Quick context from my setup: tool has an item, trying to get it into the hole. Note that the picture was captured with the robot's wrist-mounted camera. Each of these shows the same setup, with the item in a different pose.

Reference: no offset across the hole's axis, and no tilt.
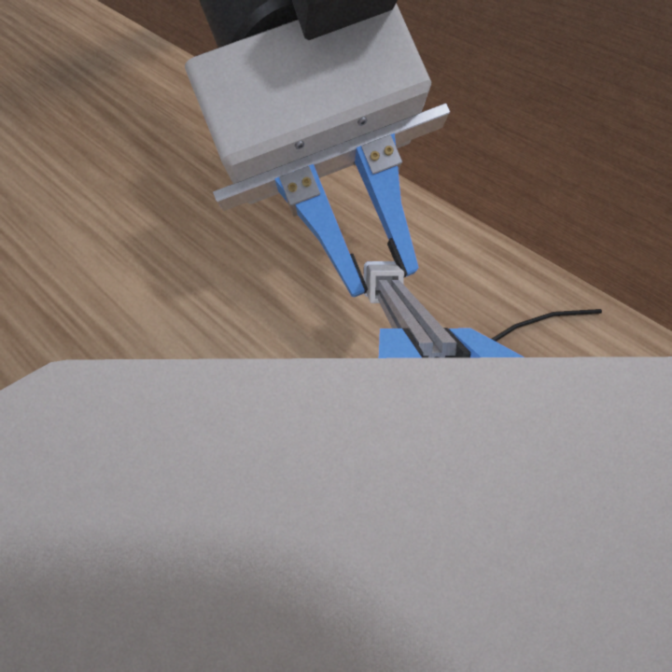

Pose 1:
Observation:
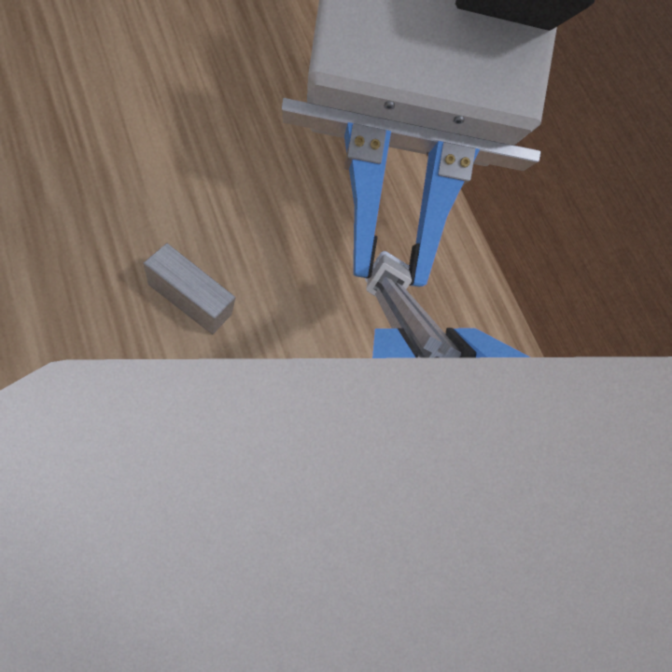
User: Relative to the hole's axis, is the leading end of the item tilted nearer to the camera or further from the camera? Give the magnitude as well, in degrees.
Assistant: Further, 3.6°
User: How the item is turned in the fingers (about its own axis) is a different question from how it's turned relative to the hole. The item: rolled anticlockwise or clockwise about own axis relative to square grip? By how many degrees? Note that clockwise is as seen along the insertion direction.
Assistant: Clockwise, 27.8°
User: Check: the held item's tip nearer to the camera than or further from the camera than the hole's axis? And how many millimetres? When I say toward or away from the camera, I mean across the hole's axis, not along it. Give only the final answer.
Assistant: Further, 1.4 mm
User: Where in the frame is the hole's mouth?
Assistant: (388, 285)

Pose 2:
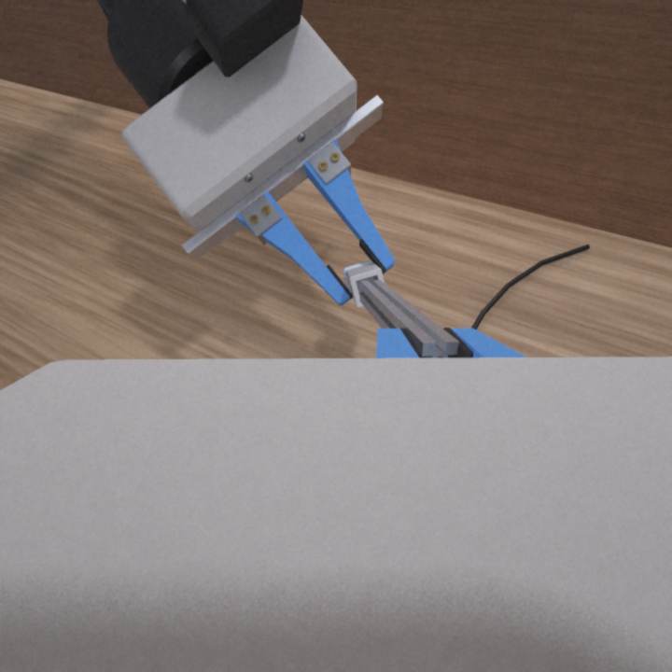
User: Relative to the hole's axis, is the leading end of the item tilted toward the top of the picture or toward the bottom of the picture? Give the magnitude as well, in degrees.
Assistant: 0.0°
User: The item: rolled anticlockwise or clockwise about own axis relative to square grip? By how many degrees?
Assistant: 0.0°
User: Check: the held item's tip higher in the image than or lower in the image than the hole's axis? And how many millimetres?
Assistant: Higher, 1.2 mm
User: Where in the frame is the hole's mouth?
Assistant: (369, 288)

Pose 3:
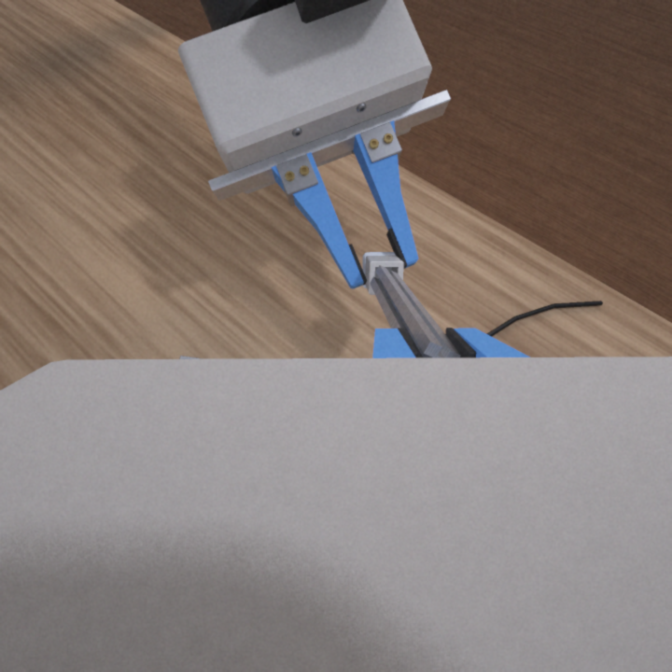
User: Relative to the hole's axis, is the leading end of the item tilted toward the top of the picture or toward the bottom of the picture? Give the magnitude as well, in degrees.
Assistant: Up, 3.4°
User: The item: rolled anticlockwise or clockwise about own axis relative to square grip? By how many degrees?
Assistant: Clockwise, 25.6°
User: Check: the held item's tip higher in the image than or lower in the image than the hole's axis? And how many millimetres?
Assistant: Higher, 1.0 mm
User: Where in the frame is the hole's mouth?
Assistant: (386, 278)

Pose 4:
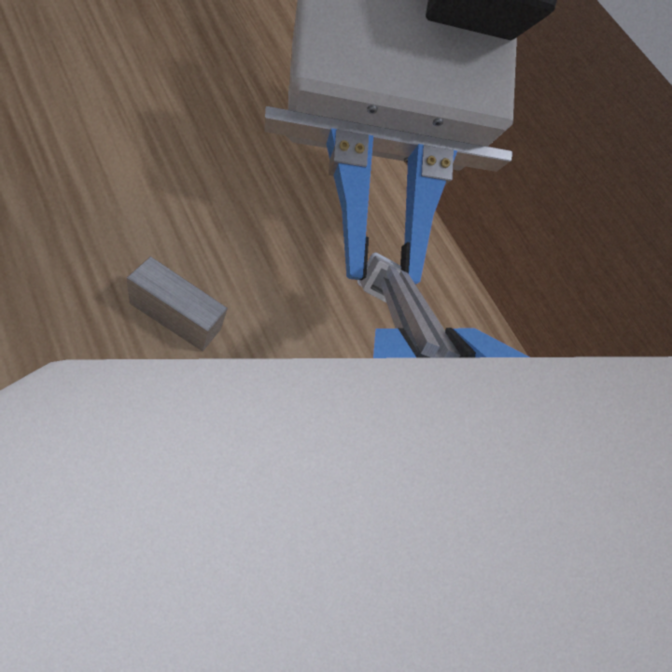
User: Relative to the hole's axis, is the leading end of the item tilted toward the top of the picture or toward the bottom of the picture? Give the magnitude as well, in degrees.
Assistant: Up, 4.2°
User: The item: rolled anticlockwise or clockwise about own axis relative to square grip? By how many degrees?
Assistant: Clockwise, 22.1°
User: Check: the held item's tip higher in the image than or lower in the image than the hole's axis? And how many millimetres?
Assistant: Higher, 3.0 mm
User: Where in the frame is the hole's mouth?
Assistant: (385, 283)

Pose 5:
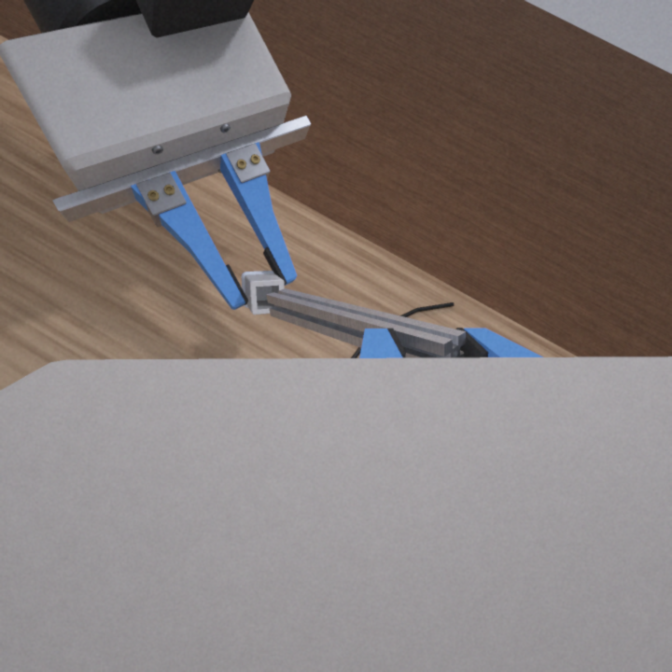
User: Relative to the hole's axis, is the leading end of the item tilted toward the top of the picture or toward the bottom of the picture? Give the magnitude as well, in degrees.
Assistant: Down, 0.8°
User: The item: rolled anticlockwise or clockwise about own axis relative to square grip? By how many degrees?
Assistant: Anticlockwise, 9.4°
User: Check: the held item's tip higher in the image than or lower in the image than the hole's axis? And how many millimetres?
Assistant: Higher, 2.2 mm
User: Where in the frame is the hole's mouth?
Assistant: (268, 297)

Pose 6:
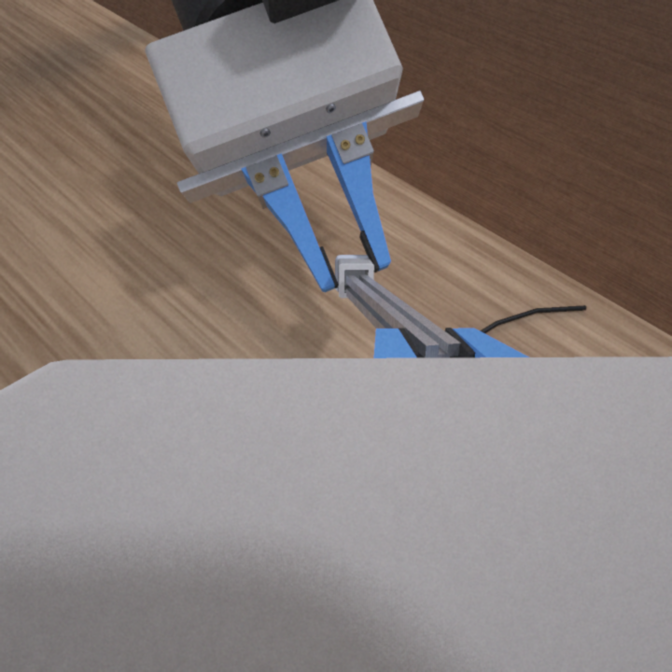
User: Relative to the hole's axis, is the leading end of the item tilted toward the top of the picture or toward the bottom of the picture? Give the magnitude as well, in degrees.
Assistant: Up, 1.9°
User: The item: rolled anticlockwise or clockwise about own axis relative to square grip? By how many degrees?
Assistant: Clockwise, 0.2°
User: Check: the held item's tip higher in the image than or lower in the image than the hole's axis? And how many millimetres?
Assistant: Lower, 1.7 mm
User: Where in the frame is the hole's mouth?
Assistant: (356, 281)

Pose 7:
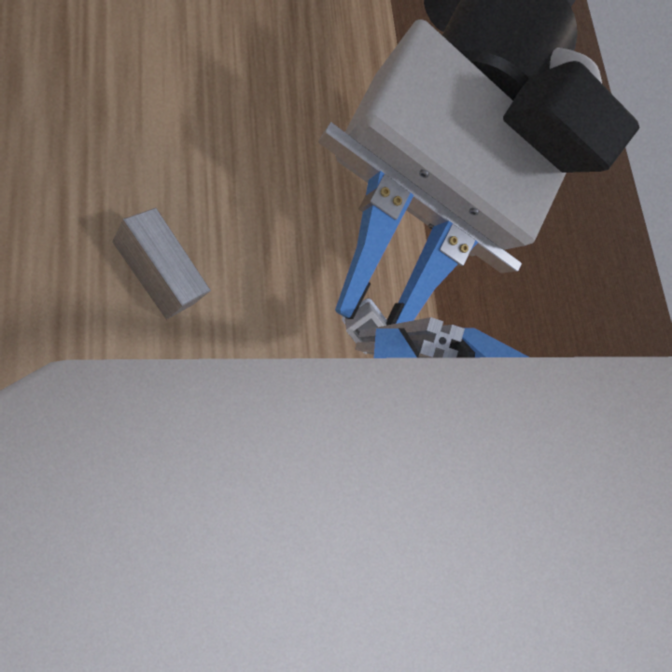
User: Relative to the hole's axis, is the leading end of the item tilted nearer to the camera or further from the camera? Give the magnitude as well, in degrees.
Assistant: Further, 16.8°
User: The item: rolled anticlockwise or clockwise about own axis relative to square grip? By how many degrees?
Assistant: Clockwise, 17.7°
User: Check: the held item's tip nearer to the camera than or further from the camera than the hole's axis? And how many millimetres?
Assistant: Further, 3.1 mm
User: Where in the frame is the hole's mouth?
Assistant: (368, 333)
